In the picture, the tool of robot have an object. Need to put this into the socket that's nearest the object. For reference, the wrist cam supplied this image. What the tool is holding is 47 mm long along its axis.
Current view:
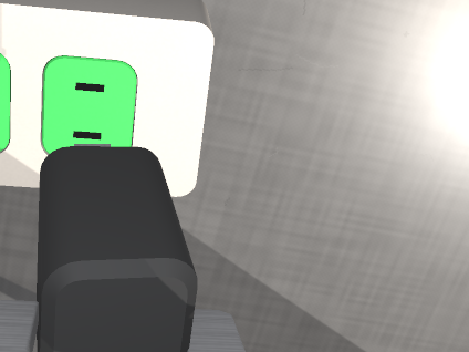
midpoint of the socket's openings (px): (88, 111)
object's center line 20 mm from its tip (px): (98, 242)
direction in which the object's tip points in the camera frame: [-0.22, -0.42, 0.88]
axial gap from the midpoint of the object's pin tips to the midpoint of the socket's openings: 45.3 mm
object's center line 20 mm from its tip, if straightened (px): (79, 242)
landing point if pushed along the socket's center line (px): (105, 82)

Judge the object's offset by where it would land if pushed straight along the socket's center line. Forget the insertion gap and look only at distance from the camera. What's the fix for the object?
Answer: Move it away from the camera.

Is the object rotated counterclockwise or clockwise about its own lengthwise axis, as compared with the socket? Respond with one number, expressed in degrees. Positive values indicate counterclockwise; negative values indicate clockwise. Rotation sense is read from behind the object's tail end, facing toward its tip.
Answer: 0.0

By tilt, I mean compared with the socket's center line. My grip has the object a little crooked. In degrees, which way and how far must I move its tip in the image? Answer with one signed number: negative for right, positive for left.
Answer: -8.4°
